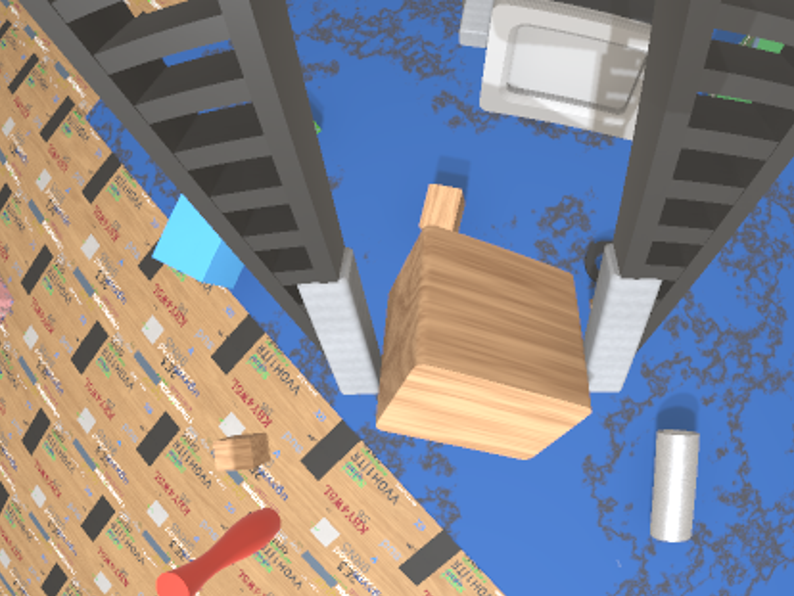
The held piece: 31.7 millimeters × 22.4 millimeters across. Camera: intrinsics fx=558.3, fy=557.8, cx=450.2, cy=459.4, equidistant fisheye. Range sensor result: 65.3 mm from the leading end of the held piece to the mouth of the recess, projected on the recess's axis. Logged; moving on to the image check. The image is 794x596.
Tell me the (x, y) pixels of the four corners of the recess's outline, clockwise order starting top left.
(518, 28), (650, 58), (623, 120), (505, 96)

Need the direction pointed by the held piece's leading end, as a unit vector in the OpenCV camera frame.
[0.02, -0.91, 0.42]

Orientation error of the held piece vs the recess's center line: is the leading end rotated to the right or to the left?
left

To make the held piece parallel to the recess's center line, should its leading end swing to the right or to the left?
right

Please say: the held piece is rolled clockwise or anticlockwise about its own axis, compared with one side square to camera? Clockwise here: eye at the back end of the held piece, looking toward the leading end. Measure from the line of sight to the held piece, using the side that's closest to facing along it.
clockwise

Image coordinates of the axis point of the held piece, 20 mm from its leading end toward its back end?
(480, 366)

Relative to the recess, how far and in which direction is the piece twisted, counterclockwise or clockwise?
It's twisted 19° clockwise.

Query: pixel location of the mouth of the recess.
(575, 76)

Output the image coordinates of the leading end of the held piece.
(479, 284)

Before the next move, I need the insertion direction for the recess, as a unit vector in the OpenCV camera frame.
[0.13, -0.97, 0.21]

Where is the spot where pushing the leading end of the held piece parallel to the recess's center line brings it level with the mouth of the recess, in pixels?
(506, 81)

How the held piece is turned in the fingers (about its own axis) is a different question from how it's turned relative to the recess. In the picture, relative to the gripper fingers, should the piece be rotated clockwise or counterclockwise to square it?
It should be rotated counterclockwise.

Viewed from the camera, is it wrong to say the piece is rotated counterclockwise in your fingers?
Yes

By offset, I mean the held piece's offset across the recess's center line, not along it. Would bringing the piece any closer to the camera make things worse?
No

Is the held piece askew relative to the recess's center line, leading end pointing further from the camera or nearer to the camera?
further
